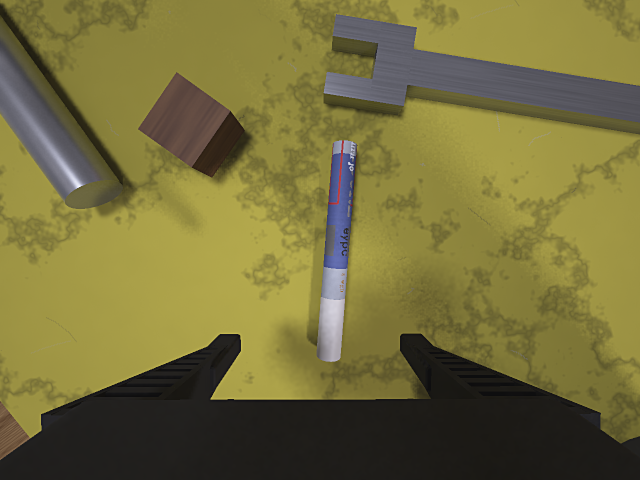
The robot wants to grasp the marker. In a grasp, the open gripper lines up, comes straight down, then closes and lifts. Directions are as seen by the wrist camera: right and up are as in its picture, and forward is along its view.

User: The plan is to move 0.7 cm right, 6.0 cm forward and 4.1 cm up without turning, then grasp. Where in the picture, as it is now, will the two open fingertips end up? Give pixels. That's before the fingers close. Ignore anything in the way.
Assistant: (279, 246) and (382, 245)

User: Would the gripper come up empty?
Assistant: No

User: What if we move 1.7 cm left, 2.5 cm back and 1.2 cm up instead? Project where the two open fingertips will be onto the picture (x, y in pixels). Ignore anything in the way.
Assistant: (169, 338) and (373, 337)

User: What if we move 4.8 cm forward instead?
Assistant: (264, 312) and (375, 311)

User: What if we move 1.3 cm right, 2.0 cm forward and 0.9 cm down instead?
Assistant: (277, 345) and (412, 345)

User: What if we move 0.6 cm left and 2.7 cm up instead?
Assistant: (226, 280) and (385, 279)

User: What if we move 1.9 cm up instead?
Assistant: (241, 300) and (399, 299)

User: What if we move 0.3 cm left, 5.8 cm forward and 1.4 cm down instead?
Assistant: (264, 329) and (368, 329)

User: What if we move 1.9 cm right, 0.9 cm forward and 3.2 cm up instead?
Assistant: (286, 268) and (433, 267)
